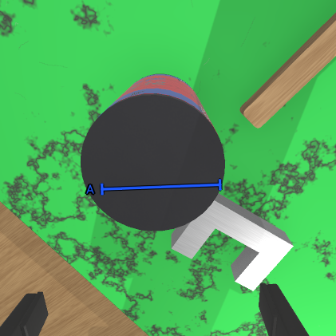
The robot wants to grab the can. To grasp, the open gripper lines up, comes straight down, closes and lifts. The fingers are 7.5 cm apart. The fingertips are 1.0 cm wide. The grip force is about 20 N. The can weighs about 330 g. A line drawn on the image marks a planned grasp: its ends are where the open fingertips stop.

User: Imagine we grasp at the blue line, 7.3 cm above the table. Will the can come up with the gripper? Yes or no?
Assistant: No
